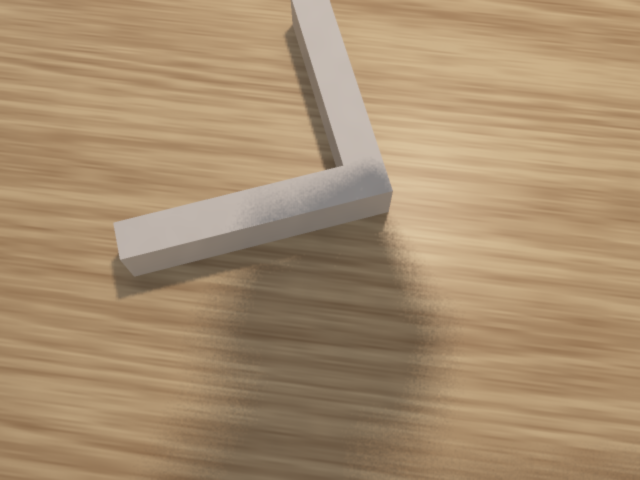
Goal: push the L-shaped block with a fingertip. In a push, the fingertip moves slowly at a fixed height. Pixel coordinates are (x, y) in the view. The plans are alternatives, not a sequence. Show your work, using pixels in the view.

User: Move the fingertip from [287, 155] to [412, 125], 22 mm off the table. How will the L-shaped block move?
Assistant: Center of mass: [292, 156]
Looking along the push, its line passes 3 mm right of the center of mass.
That leaves almost no lever to turn it.
Answer: It slides along with almost no turn.

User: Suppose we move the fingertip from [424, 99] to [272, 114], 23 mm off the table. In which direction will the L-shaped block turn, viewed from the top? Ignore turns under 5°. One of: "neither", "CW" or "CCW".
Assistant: Center of mass: [292, 156]
Looking along the push, its line passes 24 mm right of the center of mass.
Pushing on the right turns it counterclockwise.
Answer: CCW

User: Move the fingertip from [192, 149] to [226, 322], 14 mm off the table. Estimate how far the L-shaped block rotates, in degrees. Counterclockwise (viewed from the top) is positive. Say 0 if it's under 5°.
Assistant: Center of mass: [292, 156]
Looking along the push, its line passes 55 mm right of the center of mass.
Pushing on the right turns it counterclockwise.
Answer: 37

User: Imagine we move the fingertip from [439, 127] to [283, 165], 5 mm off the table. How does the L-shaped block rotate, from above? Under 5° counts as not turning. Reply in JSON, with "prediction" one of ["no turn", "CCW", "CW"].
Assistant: Center of mass: [292, 156]
Looking along the push, its line passes 1 mm right of the center of mass.
That leaves almost no lever to turn it.
Answer: {"prediction": "no turn"}

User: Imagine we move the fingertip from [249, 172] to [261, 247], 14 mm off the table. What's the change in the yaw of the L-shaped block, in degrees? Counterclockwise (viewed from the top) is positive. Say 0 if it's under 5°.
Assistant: Center of mass: [292, 156]
Looking along the push, its line passes 25 mm right of the center of mass.
Pushing on the right turns it counterclockwise.
Answer: 12

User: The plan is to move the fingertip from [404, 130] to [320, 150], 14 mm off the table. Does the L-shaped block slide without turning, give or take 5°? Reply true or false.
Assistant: Center of mass: [292, 156]
The line of the push goes through the center of mass.
That leaves almost no lever to turn it.
Answer: true

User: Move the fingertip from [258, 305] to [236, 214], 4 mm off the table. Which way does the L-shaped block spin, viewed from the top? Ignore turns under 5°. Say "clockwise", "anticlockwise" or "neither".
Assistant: Center of mass: [292, 156]
Looking along the push, its line passes 39 mm left of the center of mass.
Pushing on the left turns it clockwise.
Answer: clockwise

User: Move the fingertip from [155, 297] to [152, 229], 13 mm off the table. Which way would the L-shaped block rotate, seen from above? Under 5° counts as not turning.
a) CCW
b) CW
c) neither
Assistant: Center of mass: [292, 156]
Looking along the push, its line passes 82 mm left of the center of mass.
Pushing on the left turns it clockwise.
Answer: b
